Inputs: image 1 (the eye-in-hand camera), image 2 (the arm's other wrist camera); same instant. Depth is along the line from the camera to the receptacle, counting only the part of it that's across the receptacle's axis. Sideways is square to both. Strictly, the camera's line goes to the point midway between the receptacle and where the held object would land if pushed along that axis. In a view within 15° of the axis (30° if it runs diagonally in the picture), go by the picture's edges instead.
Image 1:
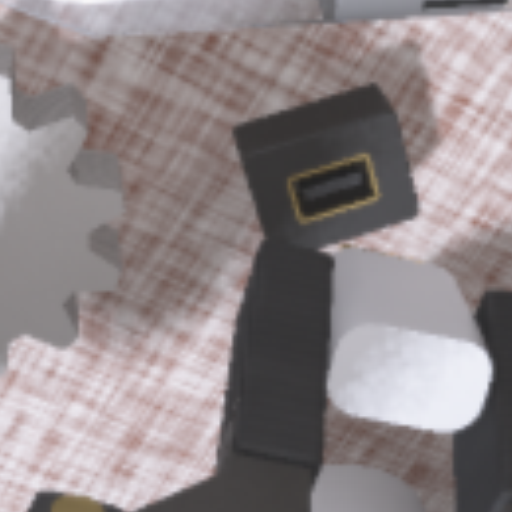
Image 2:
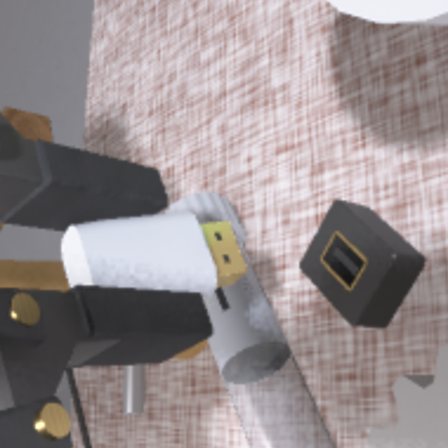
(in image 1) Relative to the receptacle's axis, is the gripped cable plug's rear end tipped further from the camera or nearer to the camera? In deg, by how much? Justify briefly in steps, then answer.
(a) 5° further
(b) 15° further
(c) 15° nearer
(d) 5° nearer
If it were straight, the gripped cable plug would be seen about 35° from end-on
It's seen about 20° from end-on
Its rear end leans 35 - 20 = 15° nearer to the camera, so its tip points further from the camera
Answer: c
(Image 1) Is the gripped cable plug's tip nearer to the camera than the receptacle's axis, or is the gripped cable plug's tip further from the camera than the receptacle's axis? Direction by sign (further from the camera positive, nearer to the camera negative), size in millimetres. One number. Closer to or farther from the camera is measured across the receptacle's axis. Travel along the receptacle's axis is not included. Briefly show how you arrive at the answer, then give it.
Image 1: tip at (377, 275), receptacle at (333, 188)
Image 2: tip at (231, 252), receptacle at (343, 260)
Let g be the gap along the axis, d the offset away from image 1's camera, and s the offset to the right in image 1
s ≈ 0.5 mm
In image 1 it looks 12.2 mm out along the axis: 0.5 g + 0.87 d = 12.2
In image 2 it looks 21.5 mm out along the axis: 0.71 g - 0.23 d + 0.67 s = 21.5
Solving: g = 29.0 mm, d = -2.6 mm
Answer: -2.6
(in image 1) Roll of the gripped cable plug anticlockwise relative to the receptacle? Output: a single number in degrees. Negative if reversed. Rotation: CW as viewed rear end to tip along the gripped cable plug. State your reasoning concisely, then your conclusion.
Across its tip, its midline runs from (335, 266) to (419, 284)
Matched to the receptacle, that would run from (335, 286) to (419, 263)
So it's rolled about 30° clockwise
Answer: -30
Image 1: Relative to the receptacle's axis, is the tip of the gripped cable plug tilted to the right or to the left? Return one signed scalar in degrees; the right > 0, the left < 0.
3
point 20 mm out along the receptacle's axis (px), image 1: (364, 257)
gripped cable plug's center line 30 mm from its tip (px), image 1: (407, 371)
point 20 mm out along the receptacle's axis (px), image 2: (273, 247)
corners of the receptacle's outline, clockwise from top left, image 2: (336, 233), (365, 261), (350, 288), (322, 259)
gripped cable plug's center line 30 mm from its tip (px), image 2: (88, 271)
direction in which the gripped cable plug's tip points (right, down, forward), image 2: [0.85, -0.10, 0.52]
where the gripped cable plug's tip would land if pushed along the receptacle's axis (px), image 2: (336, 270)
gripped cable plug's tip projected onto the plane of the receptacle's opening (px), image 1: (330, 172)
